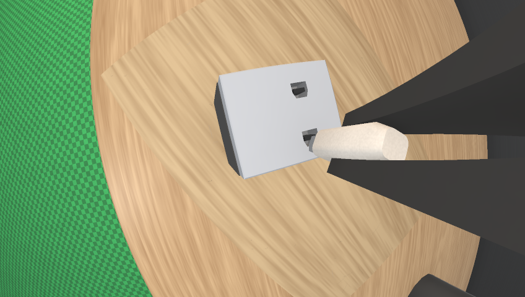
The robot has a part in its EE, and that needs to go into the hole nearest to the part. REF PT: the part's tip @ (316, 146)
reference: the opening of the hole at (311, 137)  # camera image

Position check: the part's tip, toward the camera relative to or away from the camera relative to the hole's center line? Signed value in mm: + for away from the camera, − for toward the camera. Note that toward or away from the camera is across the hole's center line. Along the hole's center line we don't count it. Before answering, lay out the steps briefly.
Leading end at (316, 146), hole at (311, 137)
Gap along the axis ≈ 3.9 mm
Pushed straight in, it lands at (312, 145)
Its miss has a component of 1.5 px away from the camera
Scale that way ≈ 1.75 px/mm
Offset = 1.5 / 1.75 = 0.9 mm
So: 0.9

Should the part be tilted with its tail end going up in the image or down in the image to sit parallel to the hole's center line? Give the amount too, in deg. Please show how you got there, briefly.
Leading end at (316, 146)
50 mm back along its center line: (386, 146)
If it were straight, that would be at (391, 150)
The difference has a component of 3.9 px up in the image
At about 3.38 px/mm, that's 3.9 / 3.38 = 1.2 mm
Its tail end leans asin(1.2 / 50) = 1° that way, so its leading end points down in the image
So: Down, 1°

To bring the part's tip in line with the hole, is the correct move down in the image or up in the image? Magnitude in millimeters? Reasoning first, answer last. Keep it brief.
Leading end at (316, 146), hole at (311, 137)
Gap along the axis ≈ 3.9 mm
Pushed straight in, it lands at (312, 145)
Its miss has a component of 8.2 px down in the image
Scale that way ≈ 1.97 px/mm
Offset = 8.2 / 1.97 = 4.2 mm
So: Up, 4.2 mm

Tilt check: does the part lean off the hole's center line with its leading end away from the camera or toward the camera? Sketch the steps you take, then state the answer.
If it were straight, the part would be seen about 28° from end-on
It's seen about 25° from end-on
Its tail end leans 28 - 25 = 3° toward the camera, so its leading end points away from the camera
So: Away

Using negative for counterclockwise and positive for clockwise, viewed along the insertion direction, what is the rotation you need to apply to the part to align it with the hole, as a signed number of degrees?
-35°

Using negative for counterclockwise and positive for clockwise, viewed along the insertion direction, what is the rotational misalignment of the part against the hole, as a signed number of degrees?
+35°
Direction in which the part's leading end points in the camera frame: [-0.20, -0.01, 0.98]
